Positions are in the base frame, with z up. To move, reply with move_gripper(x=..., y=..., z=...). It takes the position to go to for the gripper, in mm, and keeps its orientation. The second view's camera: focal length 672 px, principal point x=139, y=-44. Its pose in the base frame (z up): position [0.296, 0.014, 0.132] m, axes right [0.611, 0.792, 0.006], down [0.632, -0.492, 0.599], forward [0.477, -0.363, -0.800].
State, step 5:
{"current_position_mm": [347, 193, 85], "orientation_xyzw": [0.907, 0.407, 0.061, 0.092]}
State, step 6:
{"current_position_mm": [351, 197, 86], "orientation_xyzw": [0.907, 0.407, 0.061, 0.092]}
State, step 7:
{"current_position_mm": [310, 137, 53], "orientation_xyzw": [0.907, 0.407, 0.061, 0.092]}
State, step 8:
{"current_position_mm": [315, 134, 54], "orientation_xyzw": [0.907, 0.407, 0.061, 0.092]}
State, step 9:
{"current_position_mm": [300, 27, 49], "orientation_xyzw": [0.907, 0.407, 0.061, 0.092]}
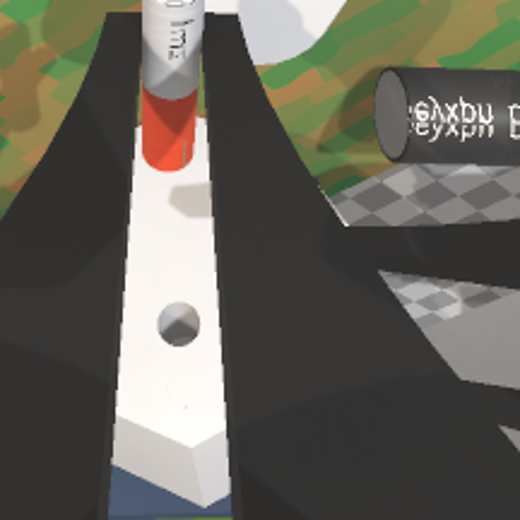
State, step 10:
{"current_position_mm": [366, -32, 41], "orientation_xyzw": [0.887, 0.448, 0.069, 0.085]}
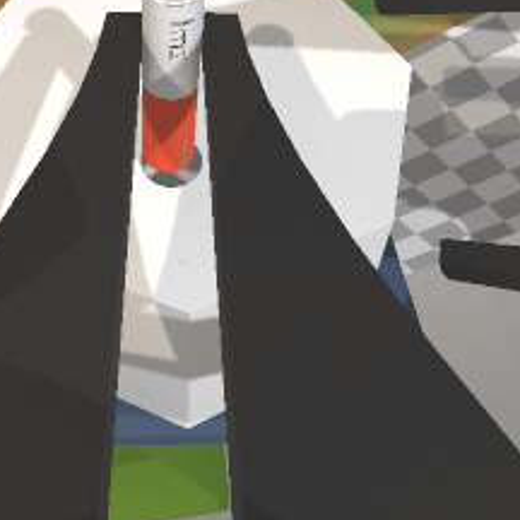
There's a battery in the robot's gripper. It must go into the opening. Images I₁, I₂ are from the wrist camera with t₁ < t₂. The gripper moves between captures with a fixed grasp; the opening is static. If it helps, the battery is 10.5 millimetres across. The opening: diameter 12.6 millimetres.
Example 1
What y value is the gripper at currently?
-32 mm

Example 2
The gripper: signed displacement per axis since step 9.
[66, -59, -8]
